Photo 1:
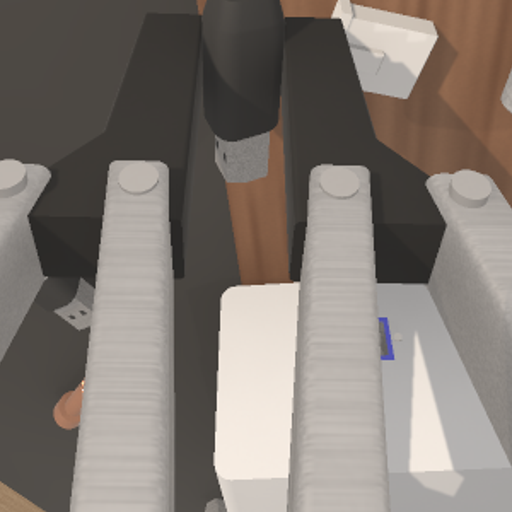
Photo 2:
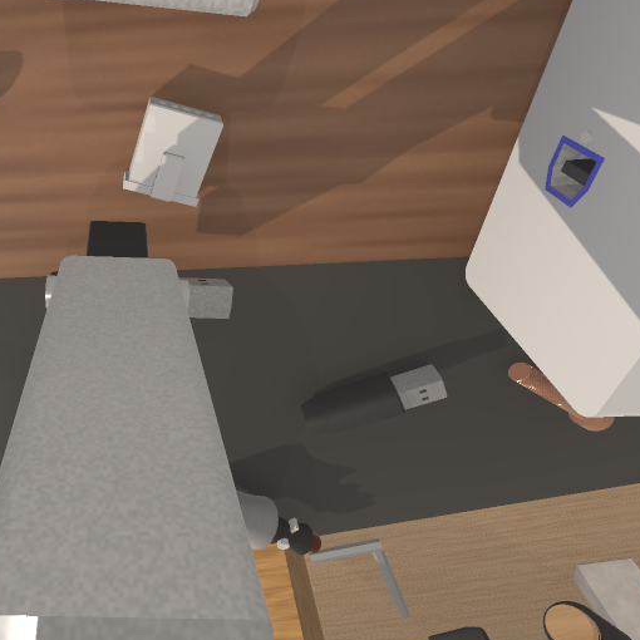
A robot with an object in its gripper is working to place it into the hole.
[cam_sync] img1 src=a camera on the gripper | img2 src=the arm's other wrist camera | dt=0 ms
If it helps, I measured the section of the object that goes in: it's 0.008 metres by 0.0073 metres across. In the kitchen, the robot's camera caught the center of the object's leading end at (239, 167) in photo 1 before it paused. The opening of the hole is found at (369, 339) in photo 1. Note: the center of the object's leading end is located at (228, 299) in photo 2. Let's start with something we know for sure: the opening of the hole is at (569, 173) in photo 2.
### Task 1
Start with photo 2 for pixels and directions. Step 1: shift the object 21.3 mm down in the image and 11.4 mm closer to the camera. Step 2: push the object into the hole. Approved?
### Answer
Not yet. That move goes the wrong way. Tilt the object's rear end 5° down in the image and 5° farther from the camera, pivoting on its leading end. Turn it 24° clockwise, as seen from its rear end. Move the object 21.3 mm up in the image and 11.4 mm closer to the camera. Then guide it straight in.
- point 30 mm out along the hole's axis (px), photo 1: (369, 259)
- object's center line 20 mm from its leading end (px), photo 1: (241, 82)
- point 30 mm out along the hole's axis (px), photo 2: (401, 183)
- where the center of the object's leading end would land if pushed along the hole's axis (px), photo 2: (524, 284)
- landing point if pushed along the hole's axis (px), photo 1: (267, 352)
